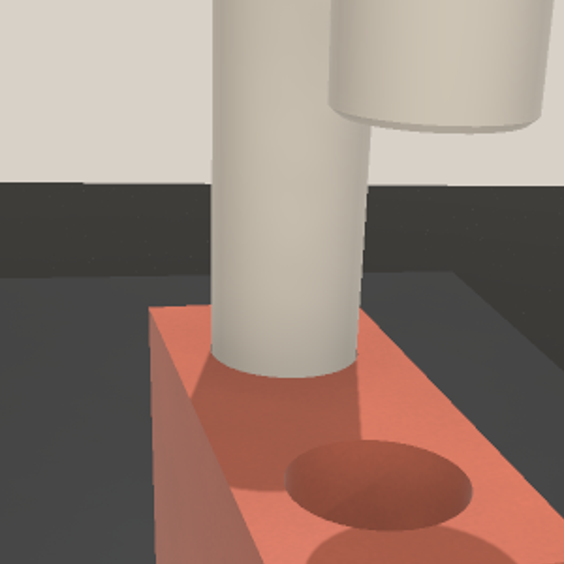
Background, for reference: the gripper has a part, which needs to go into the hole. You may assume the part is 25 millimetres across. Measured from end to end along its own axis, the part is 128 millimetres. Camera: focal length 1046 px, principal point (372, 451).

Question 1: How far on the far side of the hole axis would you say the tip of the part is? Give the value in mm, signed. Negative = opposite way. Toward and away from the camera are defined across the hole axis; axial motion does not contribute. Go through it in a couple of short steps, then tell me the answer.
Leading end at (433, 117), hole at (378, 481)
Gap along the axis ≈ 47.1 mm
Pushed straight in, it lands at (401, 469)
Its miss has a component of 14.4 px to the far side
Scale that way ≈ 3.42 px/mm
Offset = 14.4 / 3.42 = 4.2 mm
Answer: 4.2

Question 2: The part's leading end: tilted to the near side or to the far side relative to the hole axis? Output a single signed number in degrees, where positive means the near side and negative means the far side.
0

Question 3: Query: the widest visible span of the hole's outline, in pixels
189 px

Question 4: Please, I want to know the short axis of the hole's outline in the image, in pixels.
90 px

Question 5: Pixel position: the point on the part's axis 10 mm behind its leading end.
(439, 26)

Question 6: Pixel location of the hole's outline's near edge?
(373, 530)

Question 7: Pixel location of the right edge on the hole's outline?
(472, 490)

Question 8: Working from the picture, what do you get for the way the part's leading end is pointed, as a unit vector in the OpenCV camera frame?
[-0.05, 0.90, 0.44]

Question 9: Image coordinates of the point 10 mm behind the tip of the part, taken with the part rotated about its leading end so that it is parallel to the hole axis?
(441, 26)
